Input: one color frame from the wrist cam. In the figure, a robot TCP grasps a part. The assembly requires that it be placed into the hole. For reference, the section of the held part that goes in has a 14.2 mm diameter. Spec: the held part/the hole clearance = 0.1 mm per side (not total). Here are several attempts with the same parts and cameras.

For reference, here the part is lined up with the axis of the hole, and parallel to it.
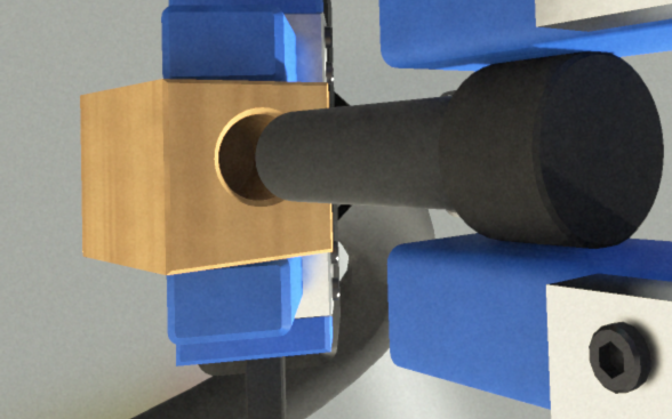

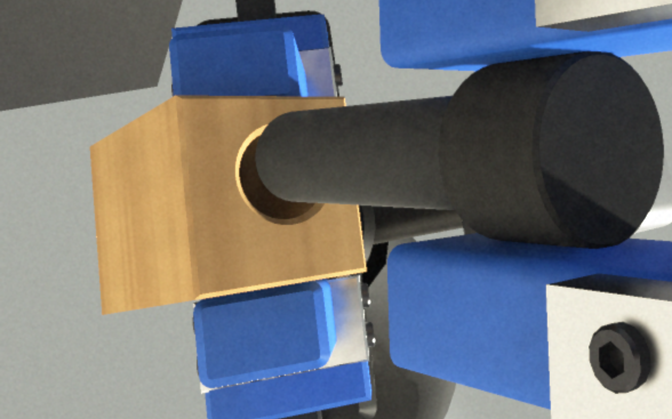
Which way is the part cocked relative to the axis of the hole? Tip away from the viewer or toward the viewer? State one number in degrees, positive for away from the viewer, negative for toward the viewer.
3
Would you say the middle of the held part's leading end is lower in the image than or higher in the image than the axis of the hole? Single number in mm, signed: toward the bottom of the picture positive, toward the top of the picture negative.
-2
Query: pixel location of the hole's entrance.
[285, 173]

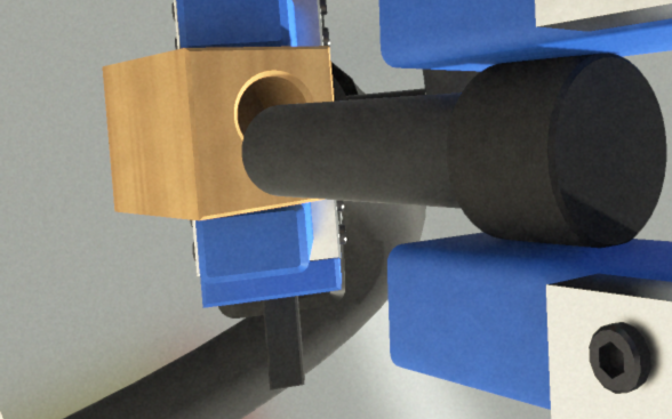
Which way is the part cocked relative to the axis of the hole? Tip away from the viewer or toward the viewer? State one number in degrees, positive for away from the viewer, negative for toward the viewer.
-2
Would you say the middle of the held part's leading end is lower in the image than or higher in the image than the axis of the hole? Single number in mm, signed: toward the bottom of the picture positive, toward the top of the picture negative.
6
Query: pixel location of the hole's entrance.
[276, 114]

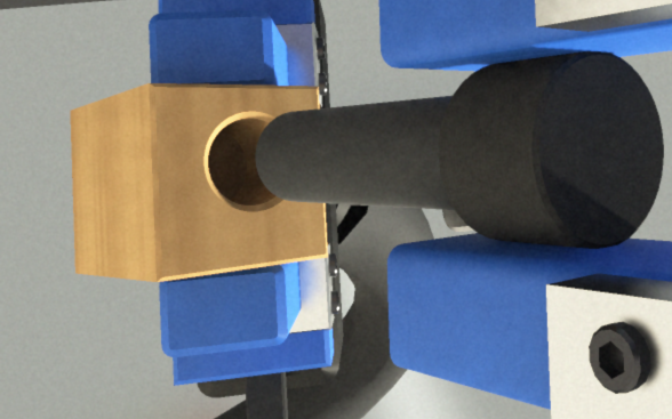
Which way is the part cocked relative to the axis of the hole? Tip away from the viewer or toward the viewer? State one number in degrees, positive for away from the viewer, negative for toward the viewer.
0
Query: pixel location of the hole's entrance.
[254, 161]
